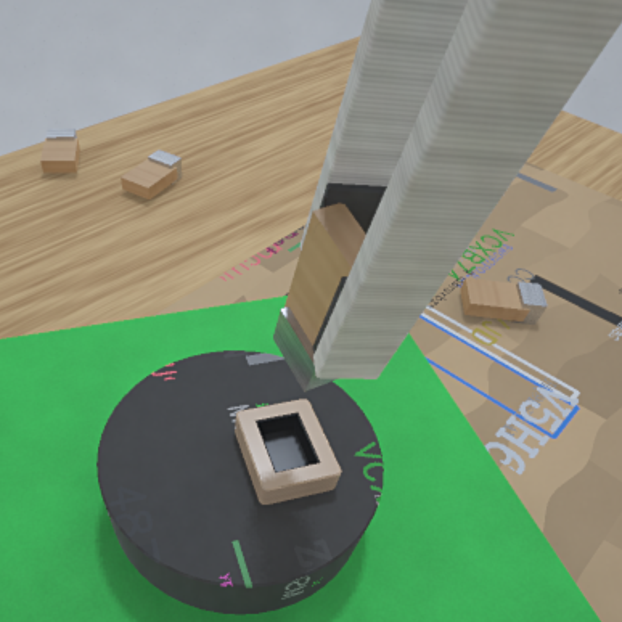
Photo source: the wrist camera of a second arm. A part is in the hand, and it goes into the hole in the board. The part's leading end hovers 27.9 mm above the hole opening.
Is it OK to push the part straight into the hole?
Not yet. Tilt the part's back end 6 degrees to the left and 10 degrees further from the camera, pivoting on its tip. Twist it 11 degrees clockwise, as seen from its back end. Then guide it straight in.
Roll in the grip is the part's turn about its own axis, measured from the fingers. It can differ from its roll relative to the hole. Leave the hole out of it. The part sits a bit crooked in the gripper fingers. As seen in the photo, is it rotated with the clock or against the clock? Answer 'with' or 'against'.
against
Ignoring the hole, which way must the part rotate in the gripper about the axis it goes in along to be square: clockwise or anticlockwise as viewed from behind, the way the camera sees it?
clockwise
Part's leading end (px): (306, 358)
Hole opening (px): (287, 441)
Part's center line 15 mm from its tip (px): (327, 309)
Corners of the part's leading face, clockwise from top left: (273, 340), (309, 327), (340, 377), (304, 391)
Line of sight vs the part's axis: 37 degrees
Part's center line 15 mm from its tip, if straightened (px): (320, 297)
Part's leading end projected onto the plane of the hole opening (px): (288, 440)
